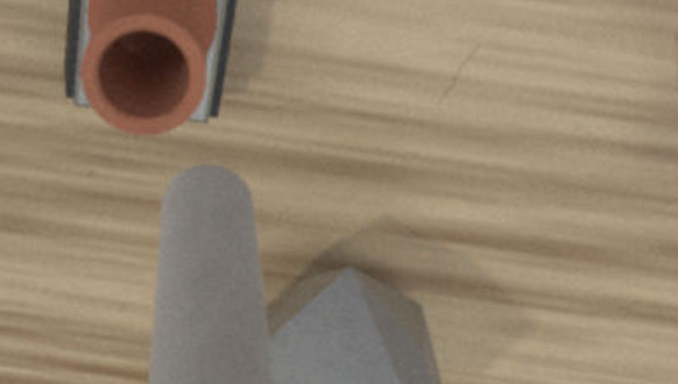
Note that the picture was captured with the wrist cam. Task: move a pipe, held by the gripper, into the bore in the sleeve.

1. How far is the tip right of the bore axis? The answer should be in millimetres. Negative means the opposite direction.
9.1
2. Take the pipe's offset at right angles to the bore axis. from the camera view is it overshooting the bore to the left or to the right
to the right
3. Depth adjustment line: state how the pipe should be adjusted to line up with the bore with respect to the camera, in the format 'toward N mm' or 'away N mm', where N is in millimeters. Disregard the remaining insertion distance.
toward 12.6 mm
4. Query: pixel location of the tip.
(207, 206)
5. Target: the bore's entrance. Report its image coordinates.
(144, 77)
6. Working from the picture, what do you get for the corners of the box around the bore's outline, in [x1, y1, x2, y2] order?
[97, 31, 190, 120]
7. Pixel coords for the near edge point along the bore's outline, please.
(145, 31)
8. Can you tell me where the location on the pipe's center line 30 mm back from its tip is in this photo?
(210, 343)
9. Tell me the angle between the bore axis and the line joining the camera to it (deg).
19°
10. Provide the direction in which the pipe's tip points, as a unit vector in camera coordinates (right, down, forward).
[-0.02, -0.49, 0.87]
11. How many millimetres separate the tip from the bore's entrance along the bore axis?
11.8 mm
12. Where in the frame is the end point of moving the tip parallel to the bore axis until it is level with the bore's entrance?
(206, 167)
